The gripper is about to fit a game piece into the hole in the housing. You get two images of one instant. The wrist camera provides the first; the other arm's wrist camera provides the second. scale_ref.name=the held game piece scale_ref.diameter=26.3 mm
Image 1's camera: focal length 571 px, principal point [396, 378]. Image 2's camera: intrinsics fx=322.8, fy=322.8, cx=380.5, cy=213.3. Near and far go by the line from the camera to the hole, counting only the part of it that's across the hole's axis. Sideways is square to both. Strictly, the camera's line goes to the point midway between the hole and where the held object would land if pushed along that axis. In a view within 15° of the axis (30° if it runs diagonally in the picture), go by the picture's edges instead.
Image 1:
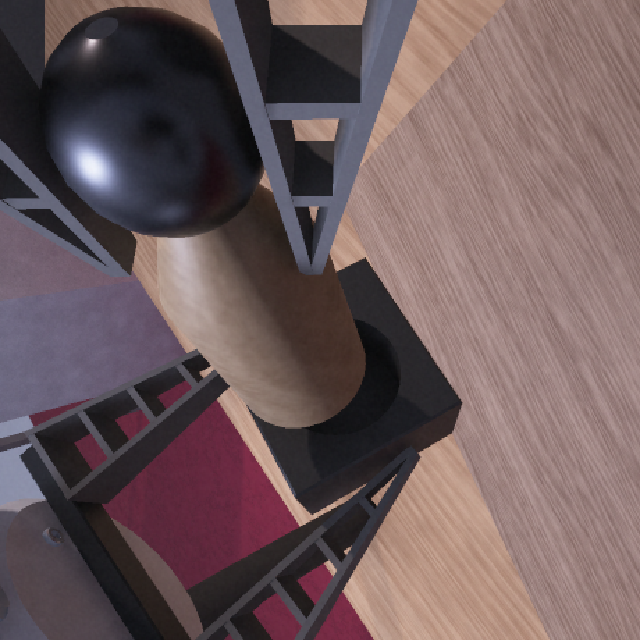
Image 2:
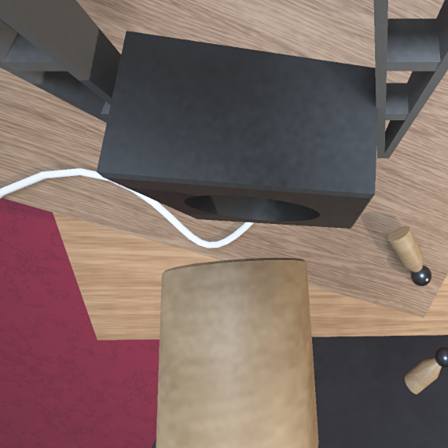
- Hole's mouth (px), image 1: [337, 373]
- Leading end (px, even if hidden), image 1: [302, 368]
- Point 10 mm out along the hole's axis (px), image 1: [333, 356]
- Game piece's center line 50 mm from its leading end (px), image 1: [196, 189]
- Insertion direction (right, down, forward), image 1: [0.00, 0.36, 0.93]
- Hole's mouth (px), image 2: [256, 210]
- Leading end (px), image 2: [240, 266]
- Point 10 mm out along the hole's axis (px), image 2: [251, 254]
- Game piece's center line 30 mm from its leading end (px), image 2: [243, 432]
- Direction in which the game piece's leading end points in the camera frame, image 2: [-0.12, -0.97, 0.22]
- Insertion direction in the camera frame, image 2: [0.04, -0.98, 0.19]
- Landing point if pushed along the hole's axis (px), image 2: [247, 204]
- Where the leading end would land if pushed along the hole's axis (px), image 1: [311, 390]
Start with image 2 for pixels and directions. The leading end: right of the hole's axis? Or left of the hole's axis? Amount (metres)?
Left, 0.0020 m
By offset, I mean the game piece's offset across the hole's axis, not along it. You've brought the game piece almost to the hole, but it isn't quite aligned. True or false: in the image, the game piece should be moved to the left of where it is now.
False
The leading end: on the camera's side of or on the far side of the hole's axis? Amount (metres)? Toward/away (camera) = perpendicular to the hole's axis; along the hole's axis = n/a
Camera's side, 0.0067 m
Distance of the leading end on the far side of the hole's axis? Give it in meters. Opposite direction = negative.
-0.0067
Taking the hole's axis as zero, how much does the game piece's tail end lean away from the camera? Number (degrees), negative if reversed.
-5
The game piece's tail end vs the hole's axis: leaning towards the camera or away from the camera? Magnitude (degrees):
Towards, 5°
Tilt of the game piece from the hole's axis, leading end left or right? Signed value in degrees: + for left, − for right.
7
